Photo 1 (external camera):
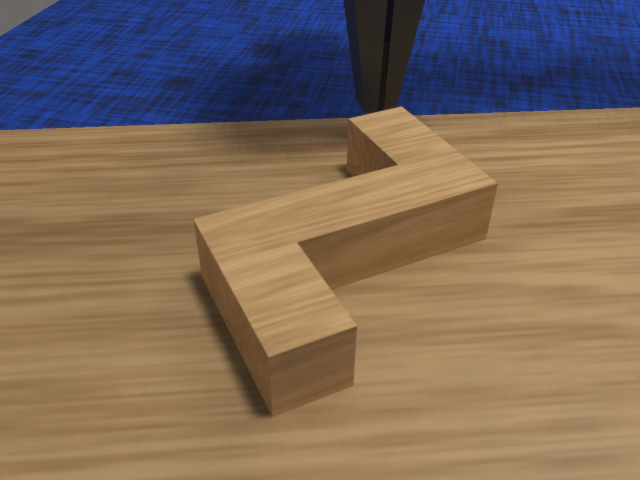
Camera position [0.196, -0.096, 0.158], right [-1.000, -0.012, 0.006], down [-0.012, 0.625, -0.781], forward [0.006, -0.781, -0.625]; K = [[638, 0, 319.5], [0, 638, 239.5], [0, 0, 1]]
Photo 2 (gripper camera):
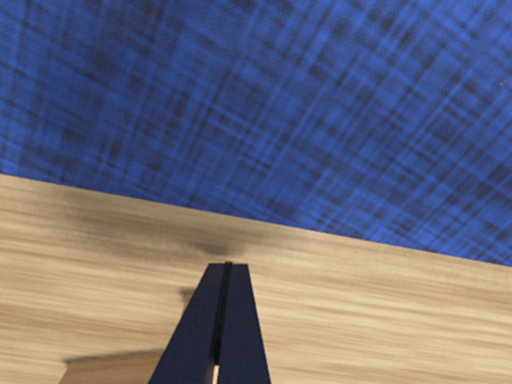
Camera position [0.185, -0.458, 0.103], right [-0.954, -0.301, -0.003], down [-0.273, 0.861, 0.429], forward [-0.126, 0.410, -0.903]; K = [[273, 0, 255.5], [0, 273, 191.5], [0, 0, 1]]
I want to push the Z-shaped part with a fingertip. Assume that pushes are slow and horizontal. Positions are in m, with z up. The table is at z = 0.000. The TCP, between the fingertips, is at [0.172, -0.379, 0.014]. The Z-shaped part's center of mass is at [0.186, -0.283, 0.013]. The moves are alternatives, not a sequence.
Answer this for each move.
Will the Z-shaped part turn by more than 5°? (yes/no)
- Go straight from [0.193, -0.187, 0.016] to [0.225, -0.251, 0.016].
yes
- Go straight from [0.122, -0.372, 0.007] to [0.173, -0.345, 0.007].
yes
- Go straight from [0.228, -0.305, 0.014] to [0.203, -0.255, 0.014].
yes
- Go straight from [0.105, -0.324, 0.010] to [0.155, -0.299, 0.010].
no
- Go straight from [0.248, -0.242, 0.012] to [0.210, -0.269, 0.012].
no
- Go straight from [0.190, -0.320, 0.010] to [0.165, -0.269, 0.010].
yes
